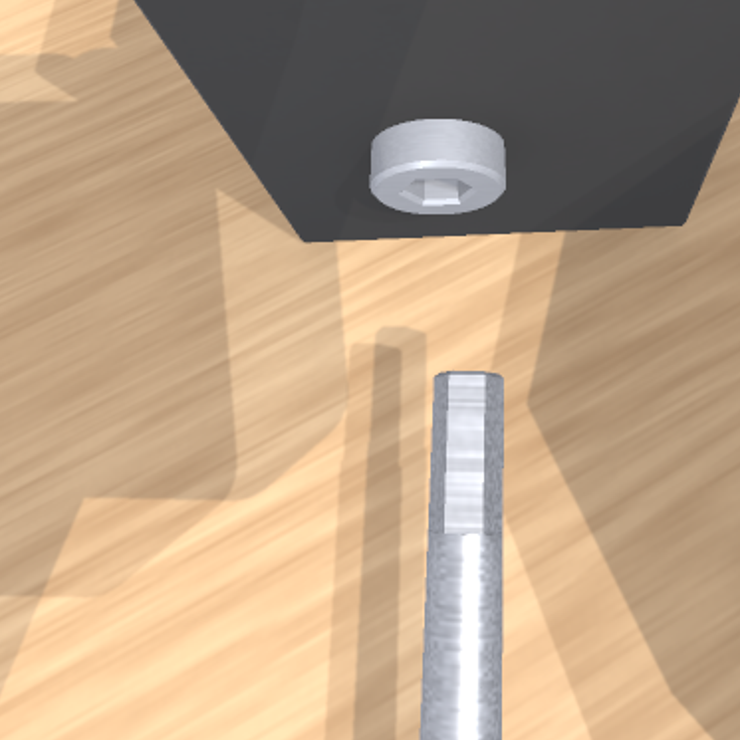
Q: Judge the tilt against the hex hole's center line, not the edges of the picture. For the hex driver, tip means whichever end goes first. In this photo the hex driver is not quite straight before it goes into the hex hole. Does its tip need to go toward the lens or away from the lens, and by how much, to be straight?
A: Away from the lens, 5.7°
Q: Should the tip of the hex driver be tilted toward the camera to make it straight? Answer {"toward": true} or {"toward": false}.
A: {"toward": false}
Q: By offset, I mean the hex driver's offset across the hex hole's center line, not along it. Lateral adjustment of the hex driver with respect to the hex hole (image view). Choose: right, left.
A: Left
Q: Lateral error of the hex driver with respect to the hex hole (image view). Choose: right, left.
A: Right
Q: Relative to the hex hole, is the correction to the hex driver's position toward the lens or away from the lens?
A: Toward the lens
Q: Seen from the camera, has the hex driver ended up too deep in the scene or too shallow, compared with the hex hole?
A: Too deep
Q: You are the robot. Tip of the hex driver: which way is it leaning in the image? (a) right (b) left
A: a
